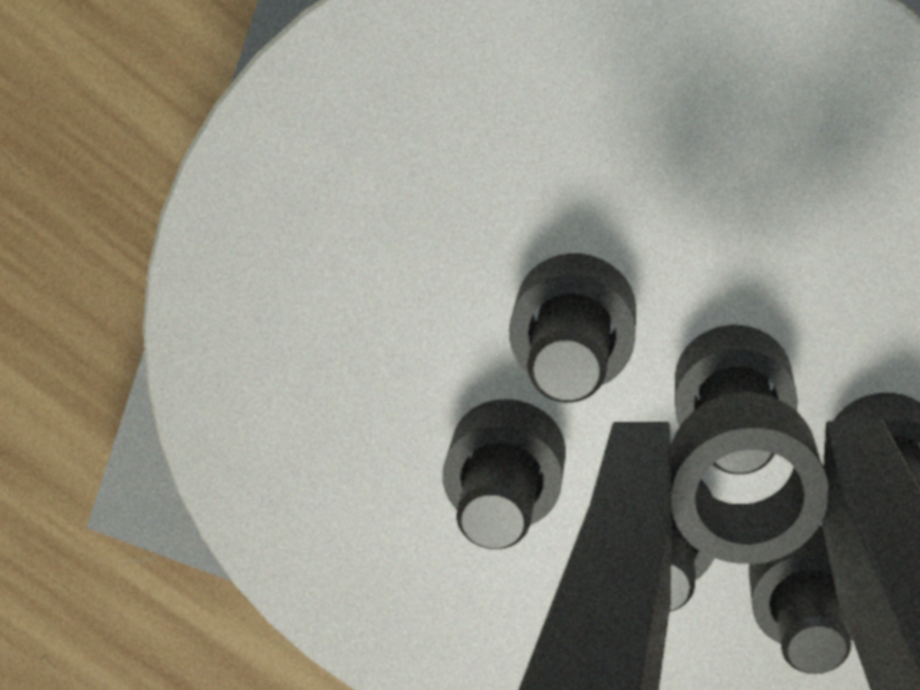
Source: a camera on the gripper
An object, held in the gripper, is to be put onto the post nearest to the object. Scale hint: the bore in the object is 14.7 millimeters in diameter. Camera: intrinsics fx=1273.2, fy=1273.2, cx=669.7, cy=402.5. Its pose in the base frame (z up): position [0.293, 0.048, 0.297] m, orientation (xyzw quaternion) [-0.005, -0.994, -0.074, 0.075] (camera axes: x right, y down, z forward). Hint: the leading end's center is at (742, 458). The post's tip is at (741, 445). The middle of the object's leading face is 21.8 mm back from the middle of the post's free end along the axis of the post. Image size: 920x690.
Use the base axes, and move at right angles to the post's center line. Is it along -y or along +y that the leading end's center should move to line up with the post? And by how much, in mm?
9.1 mm +y
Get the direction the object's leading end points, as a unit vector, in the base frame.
[-0.11, -0.30, -0.95]
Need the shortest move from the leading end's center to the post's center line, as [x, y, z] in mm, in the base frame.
[-1.6, 9.1, -2.7]
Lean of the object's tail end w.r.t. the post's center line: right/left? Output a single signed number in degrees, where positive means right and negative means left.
2
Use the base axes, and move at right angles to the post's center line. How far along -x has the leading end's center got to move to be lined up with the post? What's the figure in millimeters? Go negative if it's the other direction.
1.6
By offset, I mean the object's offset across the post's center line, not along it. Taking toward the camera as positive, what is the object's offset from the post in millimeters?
9.6 mm
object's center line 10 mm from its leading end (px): (749, 494)
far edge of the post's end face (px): (744, 472)
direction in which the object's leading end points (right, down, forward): [-0.04, -0.44, 0.90]
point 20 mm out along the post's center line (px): (748, 509)
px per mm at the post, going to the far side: 5.5
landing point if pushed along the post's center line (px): (734, 391)
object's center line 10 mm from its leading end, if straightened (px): (747, 494)
